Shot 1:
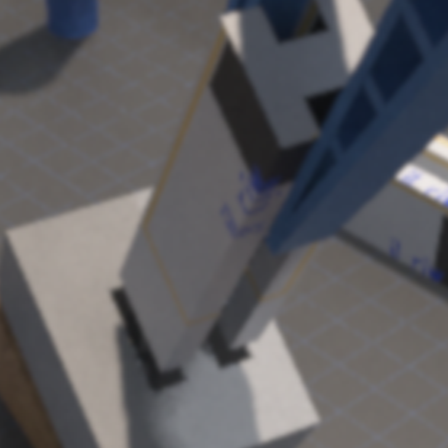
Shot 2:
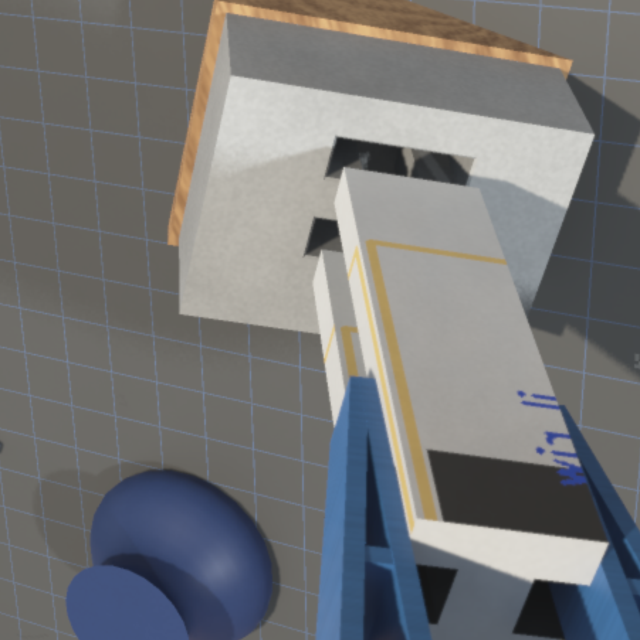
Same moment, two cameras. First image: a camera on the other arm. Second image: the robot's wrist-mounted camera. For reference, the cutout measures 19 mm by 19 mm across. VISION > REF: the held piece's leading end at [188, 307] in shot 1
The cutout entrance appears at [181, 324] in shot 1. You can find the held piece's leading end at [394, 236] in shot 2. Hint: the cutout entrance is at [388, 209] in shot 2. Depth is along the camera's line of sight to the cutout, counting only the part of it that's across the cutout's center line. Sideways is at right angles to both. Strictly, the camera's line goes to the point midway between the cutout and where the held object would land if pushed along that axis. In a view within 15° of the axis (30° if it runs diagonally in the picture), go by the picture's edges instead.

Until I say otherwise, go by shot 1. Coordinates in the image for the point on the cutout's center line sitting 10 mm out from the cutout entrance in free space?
[195, 297]

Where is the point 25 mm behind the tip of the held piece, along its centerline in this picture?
[228, 231]

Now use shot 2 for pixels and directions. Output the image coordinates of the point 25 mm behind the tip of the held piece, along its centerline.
[422, 347]

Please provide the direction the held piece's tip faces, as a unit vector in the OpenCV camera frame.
[-0.02, -0.52, 0.86]

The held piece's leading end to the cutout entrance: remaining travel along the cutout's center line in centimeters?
0.66 cm

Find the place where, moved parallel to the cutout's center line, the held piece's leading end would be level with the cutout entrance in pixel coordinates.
[388, 210]

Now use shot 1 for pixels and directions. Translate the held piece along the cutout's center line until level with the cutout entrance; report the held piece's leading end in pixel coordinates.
[179, 325]

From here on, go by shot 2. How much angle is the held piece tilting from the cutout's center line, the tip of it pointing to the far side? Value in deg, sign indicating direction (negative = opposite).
0

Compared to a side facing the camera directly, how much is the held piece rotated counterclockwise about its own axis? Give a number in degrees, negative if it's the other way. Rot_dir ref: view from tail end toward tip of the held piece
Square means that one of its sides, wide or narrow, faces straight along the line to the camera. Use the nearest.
-26

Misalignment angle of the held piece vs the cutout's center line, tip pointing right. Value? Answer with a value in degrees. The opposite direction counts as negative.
0

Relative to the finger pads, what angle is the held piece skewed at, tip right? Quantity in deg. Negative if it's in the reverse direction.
0
